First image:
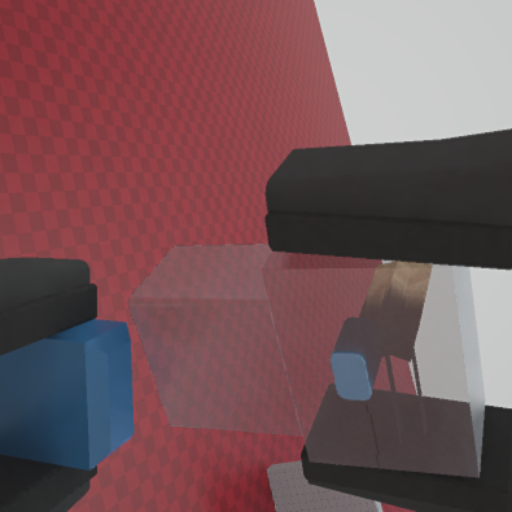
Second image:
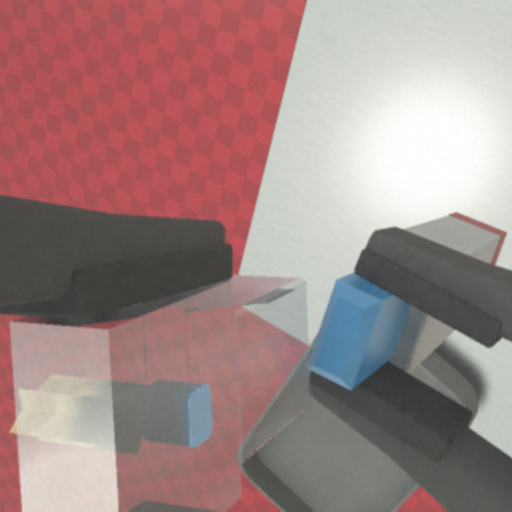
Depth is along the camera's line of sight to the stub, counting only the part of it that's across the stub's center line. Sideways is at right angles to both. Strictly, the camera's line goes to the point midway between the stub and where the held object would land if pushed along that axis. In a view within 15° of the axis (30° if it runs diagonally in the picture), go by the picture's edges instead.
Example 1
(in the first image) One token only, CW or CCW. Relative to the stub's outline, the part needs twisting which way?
CW
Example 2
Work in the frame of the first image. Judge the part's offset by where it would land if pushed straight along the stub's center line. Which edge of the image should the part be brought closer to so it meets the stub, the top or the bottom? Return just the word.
bottom
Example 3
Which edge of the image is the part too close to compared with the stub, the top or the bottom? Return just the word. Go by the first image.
top
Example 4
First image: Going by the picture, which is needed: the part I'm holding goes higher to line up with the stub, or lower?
lower
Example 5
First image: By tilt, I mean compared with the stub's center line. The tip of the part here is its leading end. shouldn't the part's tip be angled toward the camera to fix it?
yes
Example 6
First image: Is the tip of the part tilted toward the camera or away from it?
away
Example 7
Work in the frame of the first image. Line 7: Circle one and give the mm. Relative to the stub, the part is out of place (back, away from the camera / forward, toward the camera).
Back, away from the camera, 8.5 mm
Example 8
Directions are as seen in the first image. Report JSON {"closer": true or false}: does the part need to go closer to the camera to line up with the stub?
{"closer": true}
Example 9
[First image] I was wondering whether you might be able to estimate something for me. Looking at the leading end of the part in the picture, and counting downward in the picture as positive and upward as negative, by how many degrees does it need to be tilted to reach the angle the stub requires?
-3°
